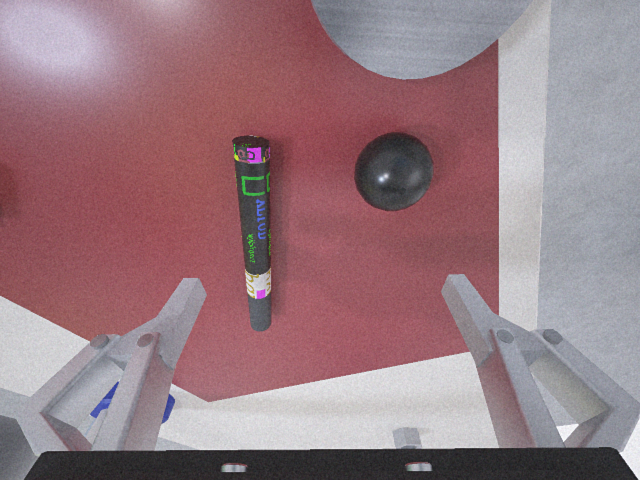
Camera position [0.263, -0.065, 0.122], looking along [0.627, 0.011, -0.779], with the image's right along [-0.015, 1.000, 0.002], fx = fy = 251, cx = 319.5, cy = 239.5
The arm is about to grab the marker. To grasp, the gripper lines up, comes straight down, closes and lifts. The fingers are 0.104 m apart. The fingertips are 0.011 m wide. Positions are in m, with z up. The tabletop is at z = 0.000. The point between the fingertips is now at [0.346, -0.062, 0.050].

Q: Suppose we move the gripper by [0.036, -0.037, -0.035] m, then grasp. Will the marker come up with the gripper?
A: No.

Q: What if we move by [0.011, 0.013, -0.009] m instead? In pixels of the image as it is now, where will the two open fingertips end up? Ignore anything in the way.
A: [242, 288] and [455, 285]

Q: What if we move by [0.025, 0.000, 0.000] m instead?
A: [217, 320] and [427, 317]

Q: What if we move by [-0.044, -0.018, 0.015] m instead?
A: [73, 222] and [451, 216]

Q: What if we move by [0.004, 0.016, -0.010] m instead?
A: [248, 275] and [467, 272]
